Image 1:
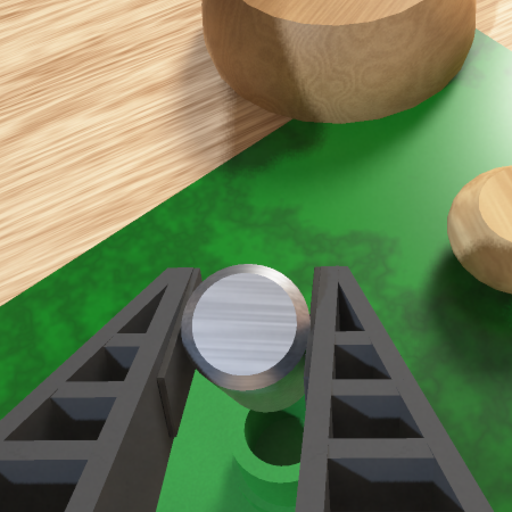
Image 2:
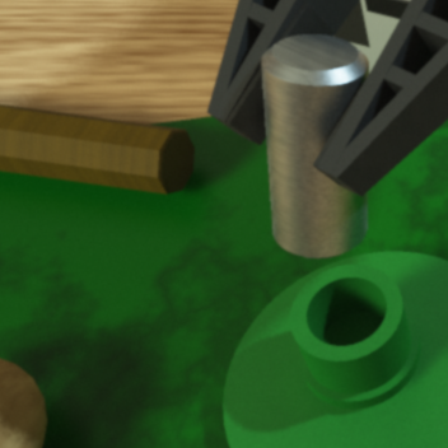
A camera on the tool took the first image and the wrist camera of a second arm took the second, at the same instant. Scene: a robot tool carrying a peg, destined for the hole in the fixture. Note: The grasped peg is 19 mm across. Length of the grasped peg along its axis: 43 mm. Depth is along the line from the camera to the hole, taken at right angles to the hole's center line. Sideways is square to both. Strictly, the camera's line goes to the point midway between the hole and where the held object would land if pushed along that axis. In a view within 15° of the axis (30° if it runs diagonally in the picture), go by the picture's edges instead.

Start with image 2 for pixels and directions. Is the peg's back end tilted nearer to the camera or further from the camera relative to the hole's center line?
Further
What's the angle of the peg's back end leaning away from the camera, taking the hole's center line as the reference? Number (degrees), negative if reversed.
14
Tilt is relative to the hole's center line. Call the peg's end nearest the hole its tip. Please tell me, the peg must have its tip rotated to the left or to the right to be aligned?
To the right.
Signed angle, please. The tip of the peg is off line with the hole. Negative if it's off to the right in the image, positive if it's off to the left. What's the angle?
13°
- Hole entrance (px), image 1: (284, 426)
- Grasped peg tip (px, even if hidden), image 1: (268, 365)
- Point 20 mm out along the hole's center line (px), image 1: (275, 391)
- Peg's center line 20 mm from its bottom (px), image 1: (259, 349)
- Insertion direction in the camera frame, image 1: [0.02, 0.55, 0.83]
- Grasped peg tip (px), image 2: (320, 235)
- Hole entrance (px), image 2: (346, 310)
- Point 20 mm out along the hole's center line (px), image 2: (331, 266)
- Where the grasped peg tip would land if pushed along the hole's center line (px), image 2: (347, 310)
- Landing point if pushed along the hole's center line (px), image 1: (284, 426)
